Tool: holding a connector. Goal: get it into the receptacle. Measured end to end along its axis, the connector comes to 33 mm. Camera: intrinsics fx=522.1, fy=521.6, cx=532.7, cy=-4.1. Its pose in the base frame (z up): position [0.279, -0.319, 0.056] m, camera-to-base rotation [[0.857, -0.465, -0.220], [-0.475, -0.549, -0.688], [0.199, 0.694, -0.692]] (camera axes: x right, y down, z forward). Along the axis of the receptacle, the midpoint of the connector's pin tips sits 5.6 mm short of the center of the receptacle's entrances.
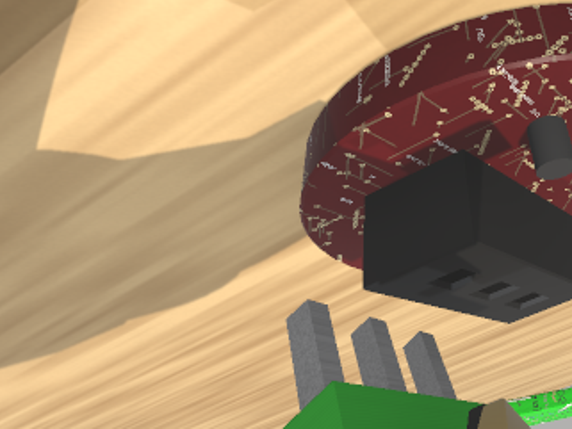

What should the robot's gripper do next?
Tilt the connector's tail end 17° to the left and 15° away from the viewer, pivoting on its leading end. Roll it 2° anticlockwise, as seen from its tail end. Move the connector 20 mm to the right and 14 mm away from the viewer. Then guide it straight in.
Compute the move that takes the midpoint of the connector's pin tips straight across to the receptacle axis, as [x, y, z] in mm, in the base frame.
[8.6, -23.0, 0.0]
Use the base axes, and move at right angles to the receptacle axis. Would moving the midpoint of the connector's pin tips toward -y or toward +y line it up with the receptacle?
-y
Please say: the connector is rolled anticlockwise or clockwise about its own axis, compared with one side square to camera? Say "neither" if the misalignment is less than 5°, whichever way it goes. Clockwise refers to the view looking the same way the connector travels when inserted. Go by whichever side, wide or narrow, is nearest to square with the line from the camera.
Anticlockwise
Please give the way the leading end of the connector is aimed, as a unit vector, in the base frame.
[-0.38, -0.03, -0.92]
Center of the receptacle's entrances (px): (494, 291)
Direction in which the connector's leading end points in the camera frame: [-0.49, -0.45, 0.75]
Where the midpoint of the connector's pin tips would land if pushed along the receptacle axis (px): (369, 286)
